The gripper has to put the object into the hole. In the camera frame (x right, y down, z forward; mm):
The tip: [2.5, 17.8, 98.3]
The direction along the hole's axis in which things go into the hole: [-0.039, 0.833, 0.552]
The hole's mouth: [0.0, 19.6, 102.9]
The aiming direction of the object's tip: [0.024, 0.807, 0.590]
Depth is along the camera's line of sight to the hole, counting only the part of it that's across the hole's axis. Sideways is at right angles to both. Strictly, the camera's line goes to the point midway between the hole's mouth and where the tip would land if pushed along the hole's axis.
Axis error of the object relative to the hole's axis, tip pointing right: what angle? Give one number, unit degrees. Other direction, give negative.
3
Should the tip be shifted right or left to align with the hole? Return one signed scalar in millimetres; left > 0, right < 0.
2.5
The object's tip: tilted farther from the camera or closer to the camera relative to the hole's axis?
farther
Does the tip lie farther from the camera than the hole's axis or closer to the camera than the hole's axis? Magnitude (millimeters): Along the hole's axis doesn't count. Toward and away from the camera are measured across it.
closer, 2.7 mm
